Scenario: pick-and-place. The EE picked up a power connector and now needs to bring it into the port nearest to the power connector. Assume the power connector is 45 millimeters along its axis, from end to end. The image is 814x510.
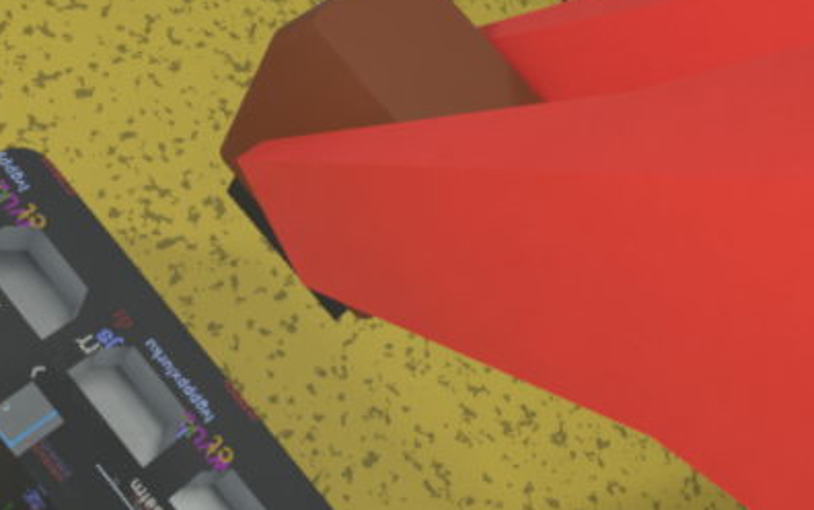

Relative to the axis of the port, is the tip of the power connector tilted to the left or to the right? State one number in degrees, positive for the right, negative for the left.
7

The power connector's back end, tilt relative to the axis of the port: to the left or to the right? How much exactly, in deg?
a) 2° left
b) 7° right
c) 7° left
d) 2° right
c

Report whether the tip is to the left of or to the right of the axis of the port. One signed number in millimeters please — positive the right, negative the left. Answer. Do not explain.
4

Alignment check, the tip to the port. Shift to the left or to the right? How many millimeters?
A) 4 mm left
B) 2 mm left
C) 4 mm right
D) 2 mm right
A

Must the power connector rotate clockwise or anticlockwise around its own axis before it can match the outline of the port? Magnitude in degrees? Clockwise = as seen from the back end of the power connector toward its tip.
0°

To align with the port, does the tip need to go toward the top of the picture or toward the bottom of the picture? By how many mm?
Up, 2 mm

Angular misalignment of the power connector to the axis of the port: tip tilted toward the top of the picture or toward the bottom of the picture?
Up

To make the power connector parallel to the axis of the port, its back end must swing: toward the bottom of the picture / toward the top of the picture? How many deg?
Up, 6°

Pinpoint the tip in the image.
(315, 229)

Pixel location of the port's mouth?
(132, 398)

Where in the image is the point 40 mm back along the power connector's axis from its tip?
(419, 92)

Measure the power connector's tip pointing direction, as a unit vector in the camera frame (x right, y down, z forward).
[-0.32, 0.41, 0.86]

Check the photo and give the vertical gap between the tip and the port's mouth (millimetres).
80 mm

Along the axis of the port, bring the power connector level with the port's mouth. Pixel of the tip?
(153, 408)

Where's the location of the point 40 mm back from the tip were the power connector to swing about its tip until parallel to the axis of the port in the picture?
(459, 69)
